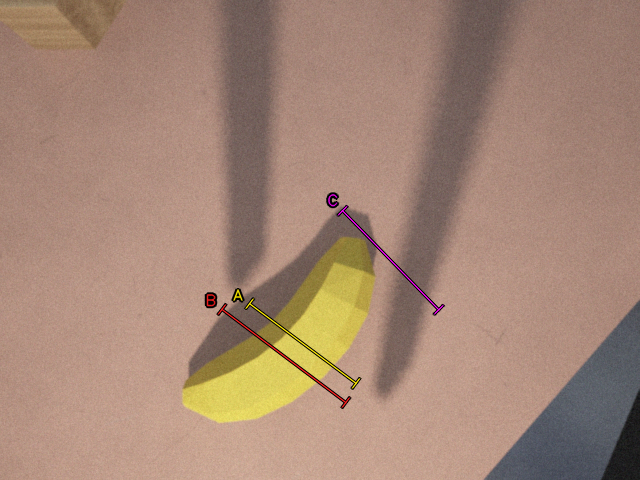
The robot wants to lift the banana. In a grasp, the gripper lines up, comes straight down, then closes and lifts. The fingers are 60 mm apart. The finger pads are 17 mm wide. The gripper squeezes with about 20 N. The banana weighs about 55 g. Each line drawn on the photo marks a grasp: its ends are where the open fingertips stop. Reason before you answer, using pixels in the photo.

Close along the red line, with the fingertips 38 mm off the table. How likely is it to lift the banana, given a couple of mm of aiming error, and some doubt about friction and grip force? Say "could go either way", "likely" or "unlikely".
Open fingertips: (222, 309) and (345, 402)
Way in: clear.
Between the pads: nothing. They close 9 mm short of it.
Answer: unlikely
